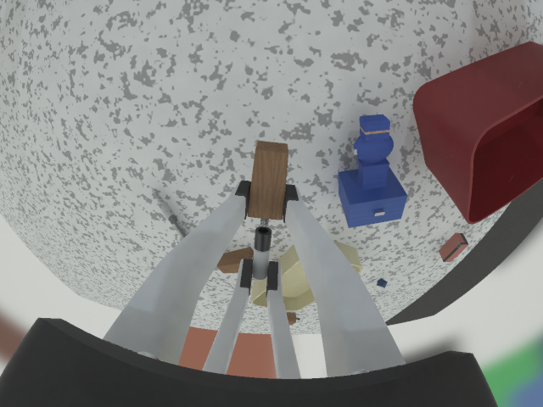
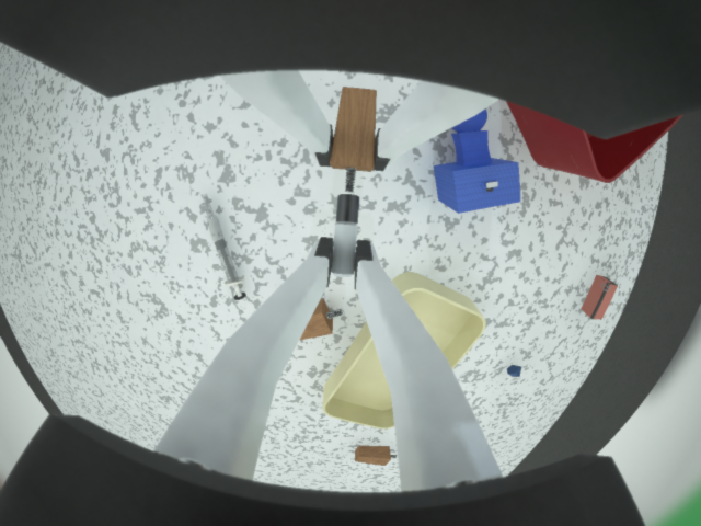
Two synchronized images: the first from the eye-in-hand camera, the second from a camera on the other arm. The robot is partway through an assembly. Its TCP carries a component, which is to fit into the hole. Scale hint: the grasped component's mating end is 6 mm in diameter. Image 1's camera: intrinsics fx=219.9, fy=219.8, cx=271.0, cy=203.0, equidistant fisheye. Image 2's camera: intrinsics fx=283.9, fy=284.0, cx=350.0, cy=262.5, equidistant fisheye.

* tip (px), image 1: (264, 224)
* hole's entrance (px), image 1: (263, 230)
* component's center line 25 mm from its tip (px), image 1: (267, 194)
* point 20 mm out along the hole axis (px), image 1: (265, 204)
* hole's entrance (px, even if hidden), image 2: (348, 196)
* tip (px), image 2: (349, 192)
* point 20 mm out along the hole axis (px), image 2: (351, 161)
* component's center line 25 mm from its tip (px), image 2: (353, 148)
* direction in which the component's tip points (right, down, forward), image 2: [-0.09, 0.97, 0.22]
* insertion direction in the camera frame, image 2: [-0.08, 1.00, 0.03]
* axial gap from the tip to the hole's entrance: 3 mm
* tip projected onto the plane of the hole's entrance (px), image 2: (348, 197)
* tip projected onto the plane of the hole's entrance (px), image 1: (263, 228)
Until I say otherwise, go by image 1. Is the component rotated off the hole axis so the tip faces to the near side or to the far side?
far side
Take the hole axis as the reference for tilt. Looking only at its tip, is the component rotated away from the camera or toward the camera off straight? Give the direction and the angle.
Away from the camera, 11°
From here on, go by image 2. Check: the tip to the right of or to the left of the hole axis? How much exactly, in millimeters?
0 mm
